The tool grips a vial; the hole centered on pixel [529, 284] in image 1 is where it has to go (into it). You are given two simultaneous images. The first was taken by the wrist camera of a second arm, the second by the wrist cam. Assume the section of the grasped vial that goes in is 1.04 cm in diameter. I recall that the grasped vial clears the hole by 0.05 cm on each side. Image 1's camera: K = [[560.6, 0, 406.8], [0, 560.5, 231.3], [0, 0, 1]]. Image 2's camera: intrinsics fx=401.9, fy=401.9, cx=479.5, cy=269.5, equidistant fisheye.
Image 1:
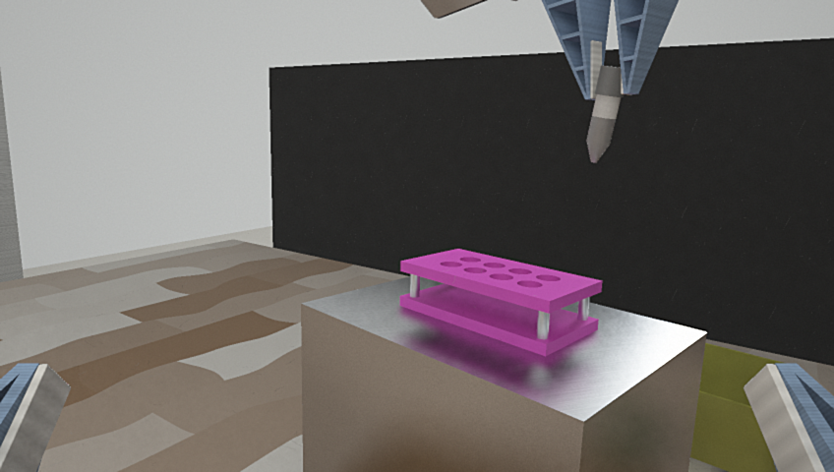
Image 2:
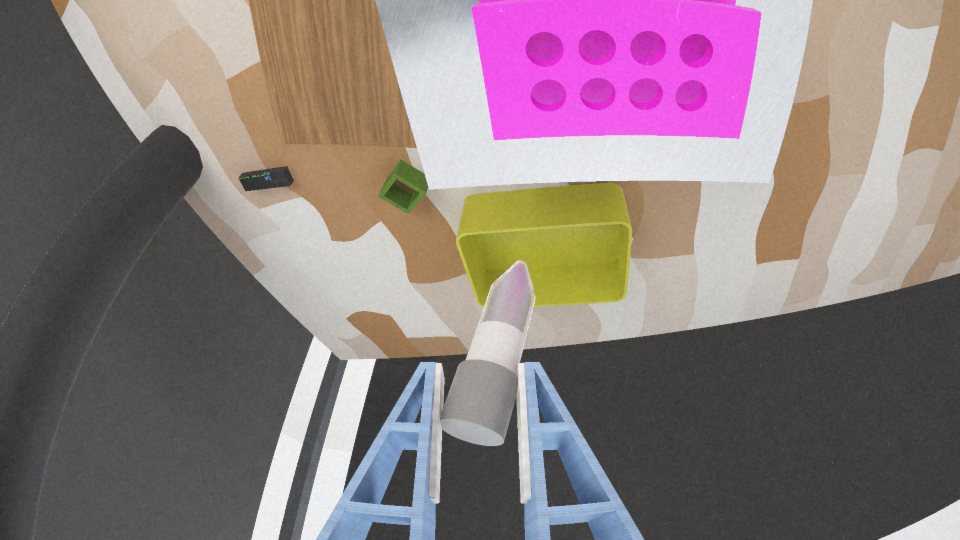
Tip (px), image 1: (593, 162)
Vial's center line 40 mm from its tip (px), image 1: (613, 73)
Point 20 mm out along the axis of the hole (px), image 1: (532, 241)
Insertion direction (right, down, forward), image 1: [-0.02, 0.98, 0.19]
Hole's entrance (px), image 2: (544, 49)
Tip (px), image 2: (521, 264)
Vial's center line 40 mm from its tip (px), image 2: (475, 419)
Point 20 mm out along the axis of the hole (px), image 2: (547, 72)
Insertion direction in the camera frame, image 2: [0.11, -0.75, 0.65]
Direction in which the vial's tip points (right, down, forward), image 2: [0.27, -0.72, 0.64]
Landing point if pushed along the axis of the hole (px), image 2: (526, 145)
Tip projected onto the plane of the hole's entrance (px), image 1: (583, 275)

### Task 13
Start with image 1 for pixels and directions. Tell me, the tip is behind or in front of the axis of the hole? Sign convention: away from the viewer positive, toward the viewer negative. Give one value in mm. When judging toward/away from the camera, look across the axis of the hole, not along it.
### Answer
25.2

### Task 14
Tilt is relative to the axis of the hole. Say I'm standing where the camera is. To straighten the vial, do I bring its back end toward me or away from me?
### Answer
Away

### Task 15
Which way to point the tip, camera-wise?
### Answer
Toward the camera.

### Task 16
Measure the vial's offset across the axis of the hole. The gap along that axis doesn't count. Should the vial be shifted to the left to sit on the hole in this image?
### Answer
Yes

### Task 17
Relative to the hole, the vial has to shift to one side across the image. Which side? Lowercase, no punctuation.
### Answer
left

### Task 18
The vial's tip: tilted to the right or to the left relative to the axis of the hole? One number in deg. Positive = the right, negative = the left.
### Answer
-7

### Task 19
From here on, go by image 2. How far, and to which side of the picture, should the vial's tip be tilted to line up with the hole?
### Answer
10° to the left

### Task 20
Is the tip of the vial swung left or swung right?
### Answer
It's swung right.
